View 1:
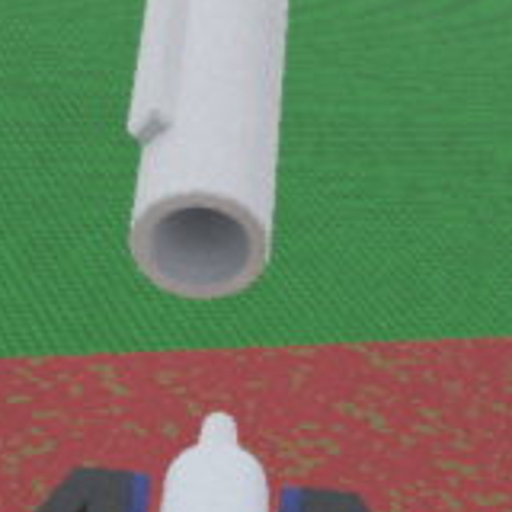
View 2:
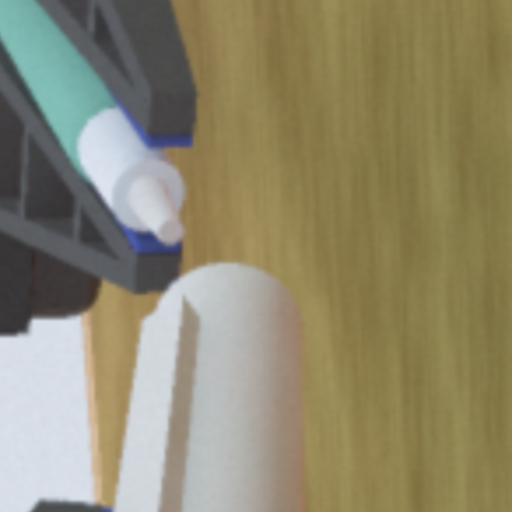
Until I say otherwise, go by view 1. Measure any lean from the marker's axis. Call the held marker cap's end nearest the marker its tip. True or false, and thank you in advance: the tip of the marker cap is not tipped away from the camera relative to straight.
False

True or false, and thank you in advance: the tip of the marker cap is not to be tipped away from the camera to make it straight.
True

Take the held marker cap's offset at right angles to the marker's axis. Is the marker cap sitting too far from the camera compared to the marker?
No

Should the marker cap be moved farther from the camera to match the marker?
Yes

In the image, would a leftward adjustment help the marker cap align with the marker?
No

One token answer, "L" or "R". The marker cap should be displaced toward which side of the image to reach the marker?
R

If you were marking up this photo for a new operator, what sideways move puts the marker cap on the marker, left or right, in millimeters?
Right, 2.9 mm
